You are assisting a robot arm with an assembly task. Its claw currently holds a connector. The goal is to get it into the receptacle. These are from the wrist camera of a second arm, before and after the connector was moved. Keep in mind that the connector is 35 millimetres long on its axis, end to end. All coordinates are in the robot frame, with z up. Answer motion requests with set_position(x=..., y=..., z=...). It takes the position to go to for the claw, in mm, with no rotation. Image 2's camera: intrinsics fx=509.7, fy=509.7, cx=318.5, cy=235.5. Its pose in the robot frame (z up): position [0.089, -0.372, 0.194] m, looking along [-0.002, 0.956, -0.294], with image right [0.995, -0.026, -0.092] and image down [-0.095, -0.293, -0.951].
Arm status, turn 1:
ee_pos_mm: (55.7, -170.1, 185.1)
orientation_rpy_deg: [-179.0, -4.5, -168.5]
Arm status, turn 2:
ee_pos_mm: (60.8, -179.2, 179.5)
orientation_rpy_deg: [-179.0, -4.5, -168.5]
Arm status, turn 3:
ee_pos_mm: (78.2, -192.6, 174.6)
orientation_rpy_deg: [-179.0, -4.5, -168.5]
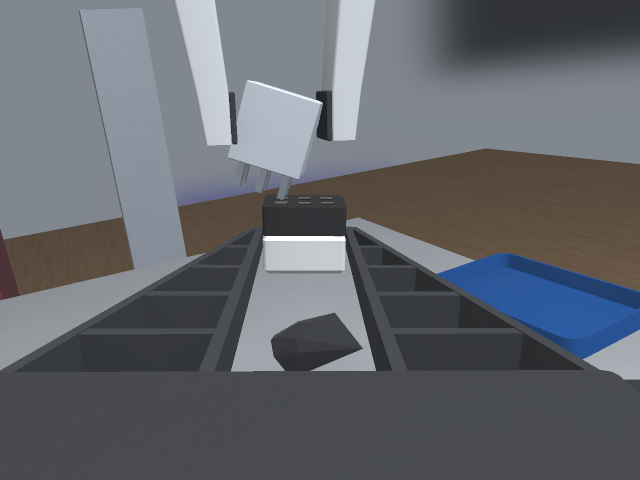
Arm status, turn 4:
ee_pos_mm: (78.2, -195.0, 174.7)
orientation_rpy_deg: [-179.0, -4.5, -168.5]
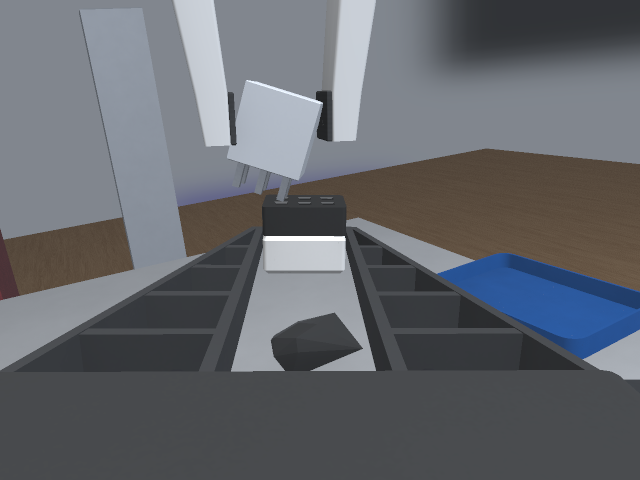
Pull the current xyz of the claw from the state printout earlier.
(78.2, -195.0, 174.7)
